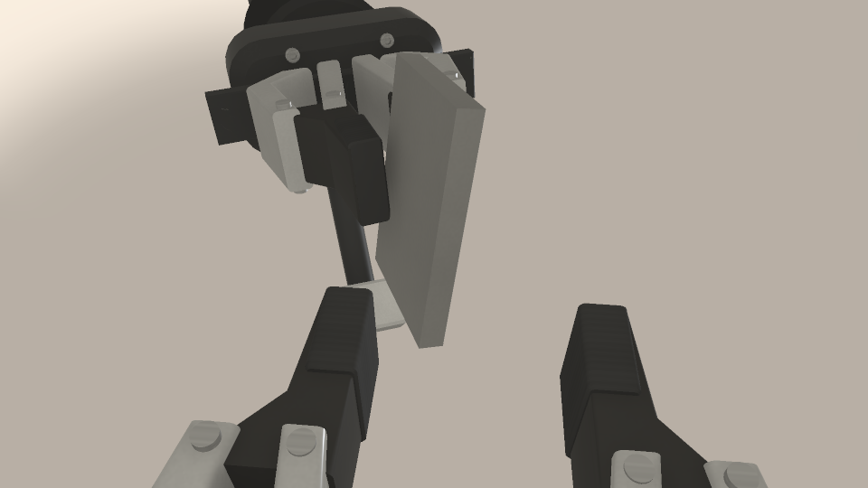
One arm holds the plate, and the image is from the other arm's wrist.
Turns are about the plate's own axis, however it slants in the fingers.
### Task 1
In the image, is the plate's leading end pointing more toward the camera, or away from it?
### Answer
Toward
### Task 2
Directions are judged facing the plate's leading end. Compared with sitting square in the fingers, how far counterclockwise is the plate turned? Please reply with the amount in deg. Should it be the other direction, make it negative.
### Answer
-12
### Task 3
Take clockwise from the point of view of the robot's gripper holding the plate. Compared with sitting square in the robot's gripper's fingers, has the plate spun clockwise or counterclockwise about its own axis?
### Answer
Counterclockwise
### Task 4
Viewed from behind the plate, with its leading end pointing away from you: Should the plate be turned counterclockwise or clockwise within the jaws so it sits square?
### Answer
Clockwise
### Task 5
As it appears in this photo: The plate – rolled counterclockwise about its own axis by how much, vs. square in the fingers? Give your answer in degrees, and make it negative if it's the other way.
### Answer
-12
